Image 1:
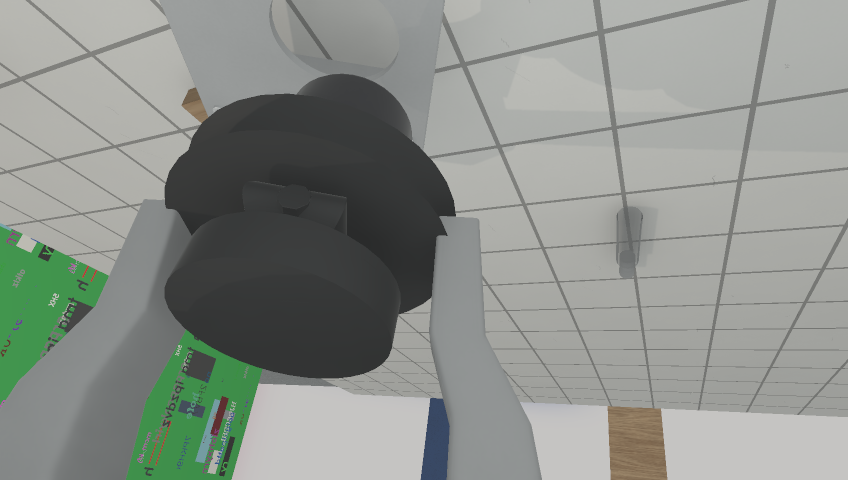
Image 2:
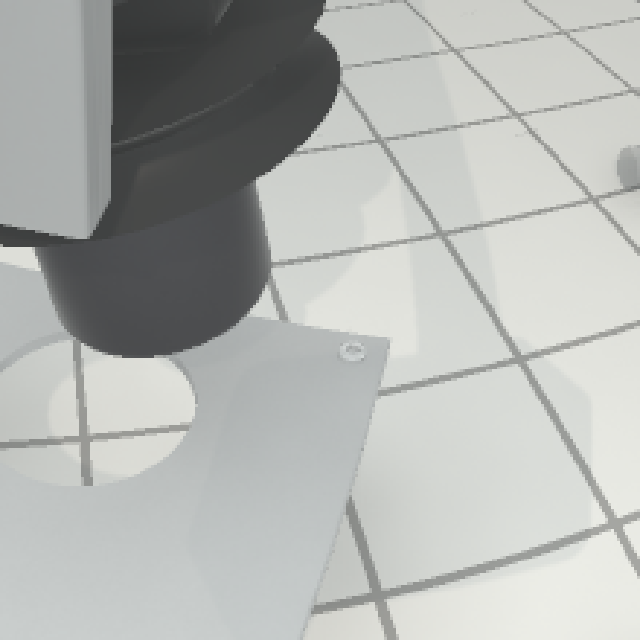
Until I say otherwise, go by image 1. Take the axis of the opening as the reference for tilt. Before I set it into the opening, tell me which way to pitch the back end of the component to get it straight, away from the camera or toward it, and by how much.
Away from the camera by 11°
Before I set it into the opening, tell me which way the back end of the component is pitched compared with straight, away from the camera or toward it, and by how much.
Toward the camera by 11°
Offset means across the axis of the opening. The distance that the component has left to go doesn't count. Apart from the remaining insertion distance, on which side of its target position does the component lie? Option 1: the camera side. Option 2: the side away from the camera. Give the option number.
2
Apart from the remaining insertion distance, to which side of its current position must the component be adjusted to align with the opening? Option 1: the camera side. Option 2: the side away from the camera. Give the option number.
1
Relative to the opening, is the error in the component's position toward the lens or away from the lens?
Away from the lens
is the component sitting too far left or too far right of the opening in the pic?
too far right
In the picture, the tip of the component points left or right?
right
